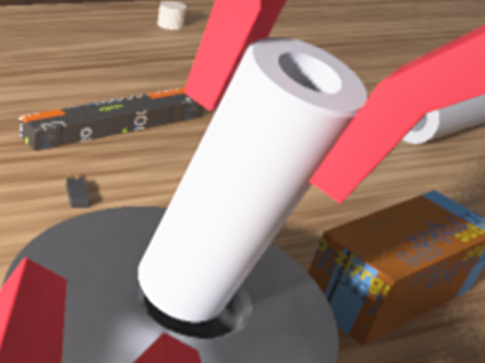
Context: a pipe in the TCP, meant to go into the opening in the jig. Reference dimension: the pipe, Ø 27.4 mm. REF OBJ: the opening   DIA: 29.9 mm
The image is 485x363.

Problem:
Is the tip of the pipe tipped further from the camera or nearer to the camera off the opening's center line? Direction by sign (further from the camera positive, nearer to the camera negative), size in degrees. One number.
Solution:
6.7
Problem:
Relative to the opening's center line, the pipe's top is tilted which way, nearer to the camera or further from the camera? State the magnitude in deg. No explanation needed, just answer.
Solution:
nearer, 6.7 degrees
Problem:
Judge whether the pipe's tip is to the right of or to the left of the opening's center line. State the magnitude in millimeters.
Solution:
left, 4.3 mm
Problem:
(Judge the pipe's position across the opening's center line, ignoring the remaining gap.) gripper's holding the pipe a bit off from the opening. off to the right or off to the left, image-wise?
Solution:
to the left
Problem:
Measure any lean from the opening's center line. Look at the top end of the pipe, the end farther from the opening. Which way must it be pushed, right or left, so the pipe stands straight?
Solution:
Left
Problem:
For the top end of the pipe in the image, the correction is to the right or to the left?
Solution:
left
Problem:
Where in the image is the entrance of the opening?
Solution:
[195, 297]
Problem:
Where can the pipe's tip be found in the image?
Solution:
[183, 282]
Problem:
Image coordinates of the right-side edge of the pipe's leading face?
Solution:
[226, 299]
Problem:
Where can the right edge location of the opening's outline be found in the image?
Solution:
[245, 309]
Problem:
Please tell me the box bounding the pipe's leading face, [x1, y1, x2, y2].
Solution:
[138, 247, 226, 321]
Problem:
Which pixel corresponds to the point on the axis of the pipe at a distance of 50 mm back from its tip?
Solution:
[262, 151]
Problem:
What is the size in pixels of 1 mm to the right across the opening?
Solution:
3.4
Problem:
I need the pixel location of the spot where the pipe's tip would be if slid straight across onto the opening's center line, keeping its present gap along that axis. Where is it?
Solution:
[197, 285]
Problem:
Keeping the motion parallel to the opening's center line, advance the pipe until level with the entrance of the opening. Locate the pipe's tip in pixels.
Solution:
[180, 294]
